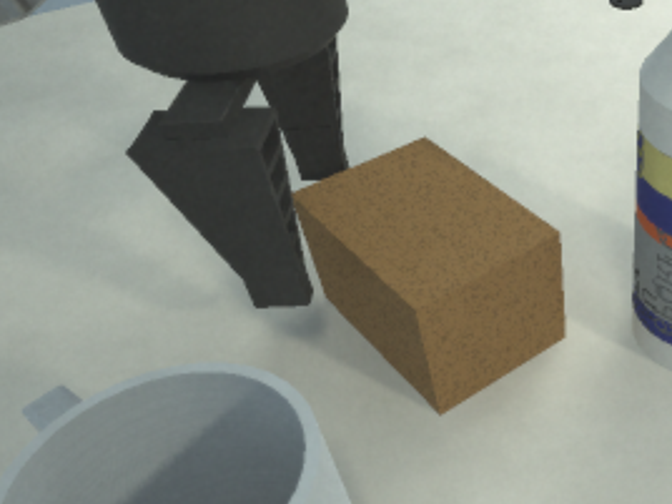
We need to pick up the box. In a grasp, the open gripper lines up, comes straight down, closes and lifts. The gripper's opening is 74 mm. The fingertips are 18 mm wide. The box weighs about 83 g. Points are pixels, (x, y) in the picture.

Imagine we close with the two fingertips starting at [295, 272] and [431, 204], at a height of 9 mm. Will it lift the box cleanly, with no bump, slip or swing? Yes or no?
No
